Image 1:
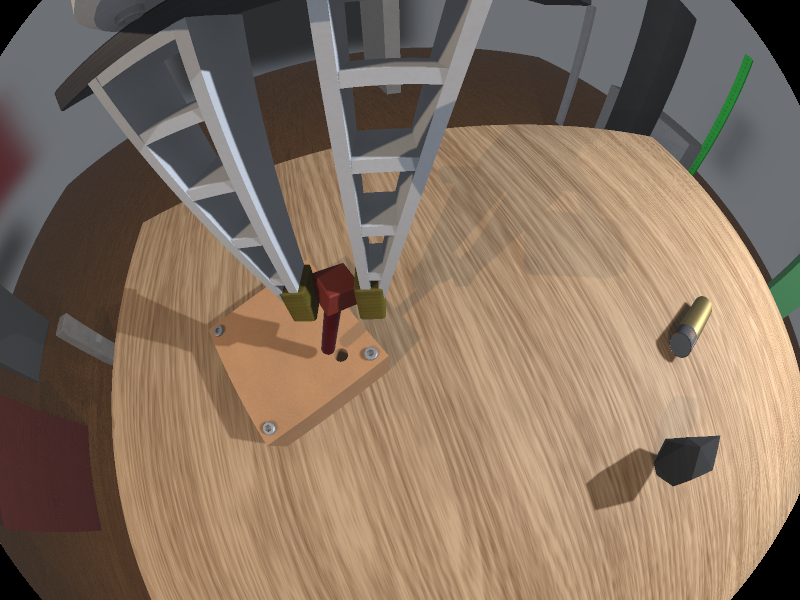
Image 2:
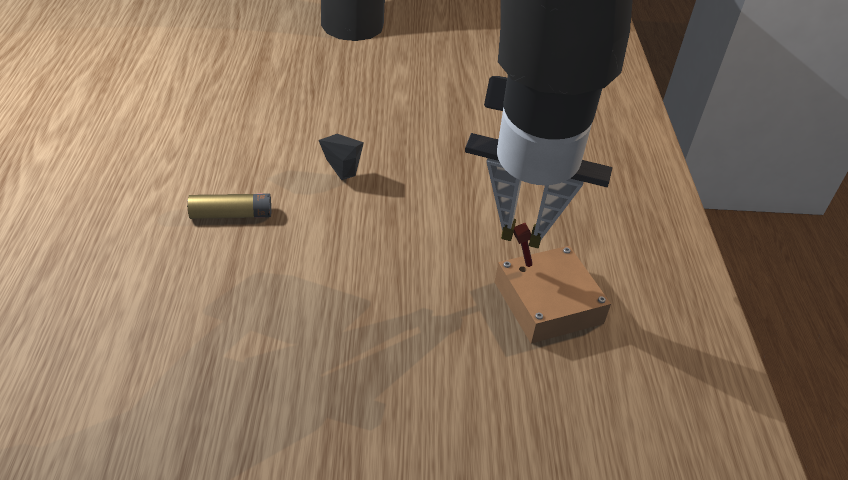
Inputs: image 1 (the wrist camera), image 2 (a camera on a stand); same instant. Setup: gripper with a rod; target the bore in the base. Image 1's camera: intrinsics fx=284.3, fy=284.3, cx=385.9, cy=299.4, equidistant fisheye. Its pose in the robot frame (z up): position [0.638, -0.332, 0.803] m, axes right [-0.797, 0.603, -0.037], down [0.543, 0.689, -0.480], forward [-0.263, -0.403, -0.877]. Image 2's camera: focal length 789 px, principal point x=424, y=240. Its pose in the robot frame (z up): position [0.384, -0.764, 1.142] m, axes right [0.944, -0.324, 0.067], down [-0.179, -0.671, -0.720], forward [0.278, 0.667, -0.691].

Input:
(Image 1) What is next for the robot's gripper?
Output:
Tilt the rod's back end 15° left and 10° down in the image, pivoting on its tip. Shift the rod 4.1 mm right. Then push it straight in.
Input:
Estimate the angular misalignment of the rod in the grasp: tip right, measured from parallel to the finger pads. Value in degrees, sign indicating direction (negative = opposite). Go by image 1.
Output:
-16
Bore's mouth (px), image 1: x=341, y=354
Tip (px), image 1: x=328, y=348
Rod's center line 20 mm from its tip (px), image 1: x=331, y=322
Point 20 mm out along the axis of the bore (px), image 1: x=331, y=338
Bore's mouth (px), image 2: x=522, y=269
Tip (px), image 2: x=529, y=264
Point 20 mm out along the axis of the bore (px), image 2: x=526, y=251
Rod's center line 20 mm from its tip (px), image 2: x=525, y=248
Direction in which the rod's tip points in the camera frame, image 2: [0.24, 0.64, 0.73]
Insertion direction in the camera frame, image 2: [-0.07, 0.72, 0.69]
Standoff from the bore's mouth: 7.8 mm
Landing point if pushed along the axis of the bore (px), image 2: x=527, y=270
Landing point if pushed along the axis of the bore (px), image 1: x=332, y=354
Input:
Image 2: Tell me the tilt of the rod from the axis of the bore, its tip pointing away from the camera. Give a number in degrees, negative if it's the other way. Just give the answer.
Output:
9
